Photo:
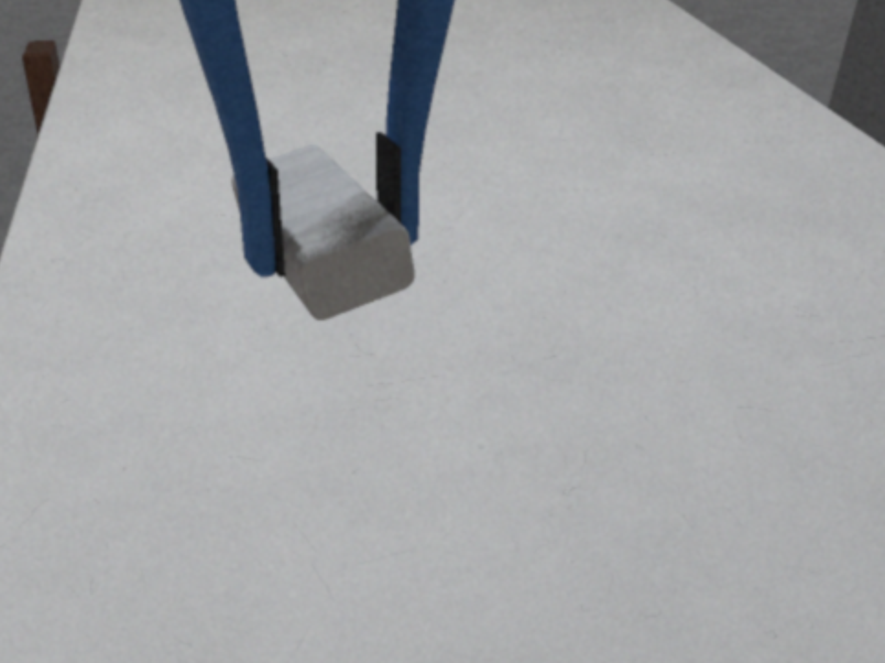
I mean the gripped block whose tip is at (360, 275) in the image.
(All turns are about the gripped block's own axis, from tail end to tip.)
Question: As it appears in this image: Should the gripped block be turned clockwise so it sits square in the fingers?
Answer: yes
